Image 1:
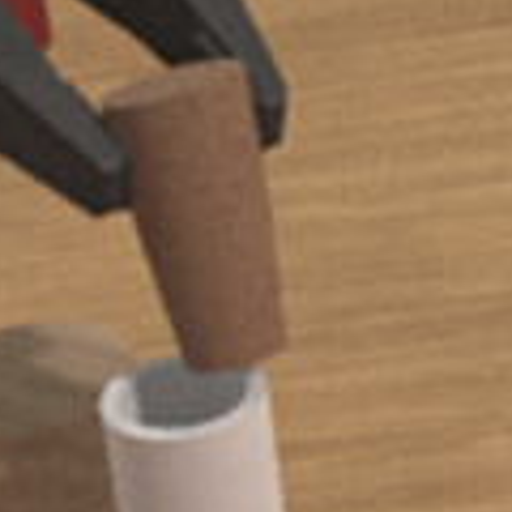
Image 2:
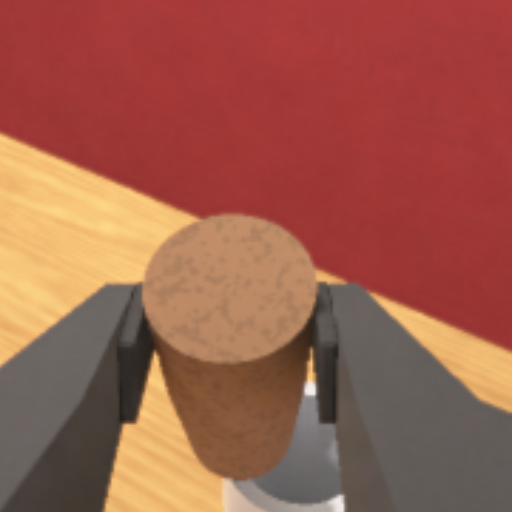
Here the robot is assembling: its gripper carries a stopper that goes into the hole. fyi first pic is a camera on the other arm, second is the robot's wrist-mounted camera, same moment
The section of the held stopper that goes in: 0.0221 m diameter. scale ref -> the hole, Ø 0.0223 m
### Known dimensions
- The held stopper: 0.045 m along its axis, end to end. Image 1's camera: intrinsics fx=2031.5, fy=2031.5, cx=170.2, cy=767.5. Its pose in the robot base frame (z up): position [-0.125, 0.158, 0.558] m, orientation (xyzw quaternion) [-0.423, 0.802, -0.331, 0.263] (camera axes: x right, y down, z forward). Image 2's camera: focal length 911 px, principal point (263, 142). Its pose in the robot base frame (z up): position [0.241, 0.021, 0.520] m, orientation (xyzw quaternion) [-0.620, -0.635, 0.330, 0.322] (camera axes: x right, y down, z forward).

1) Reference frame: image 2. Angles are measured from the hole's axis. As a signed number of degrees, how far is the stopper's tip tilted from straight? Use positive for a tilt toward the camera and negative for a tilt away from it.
-13°
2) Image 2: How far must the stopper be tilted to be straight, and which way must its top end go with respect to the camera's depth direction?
13 degrees, top end away from the camera
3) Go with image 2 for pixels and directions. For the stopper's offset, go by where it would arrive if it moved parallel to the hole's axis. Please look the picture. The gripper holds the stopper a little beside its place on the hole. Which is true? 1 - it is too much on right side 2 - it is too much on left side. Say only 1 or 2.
2
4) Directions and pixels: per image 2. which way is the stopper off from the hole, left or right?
left
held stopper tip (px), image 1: (235, 353)
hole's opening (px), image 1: (183, 394)
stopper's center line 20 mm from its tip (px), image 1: (208, 236)
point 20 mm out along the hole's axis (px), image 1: (166, 285)
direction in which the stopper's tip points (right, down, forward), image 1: [0.24, 0.85, 0.47]
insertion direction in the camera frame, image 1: [0.14, 0.75, 0.64]
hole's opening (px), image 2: (302, 446)
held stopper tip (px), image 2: (240, 429)
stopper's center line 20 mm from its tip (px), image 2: (236, 373)
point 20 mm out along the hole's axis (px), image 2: (306, 367)
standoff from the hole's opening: 4 mm
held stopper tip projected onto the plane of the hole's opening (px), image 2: (241, 442)
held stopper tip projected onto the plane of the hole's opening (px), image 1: (238, 371)
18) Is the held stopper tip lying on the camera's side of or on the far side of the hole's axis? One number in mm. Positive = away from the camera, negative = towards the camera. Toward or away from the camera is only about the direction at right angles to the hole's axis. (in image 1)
+5
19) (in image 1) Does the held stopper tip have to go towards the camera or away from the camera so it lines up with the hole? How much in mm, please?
5 mm towards
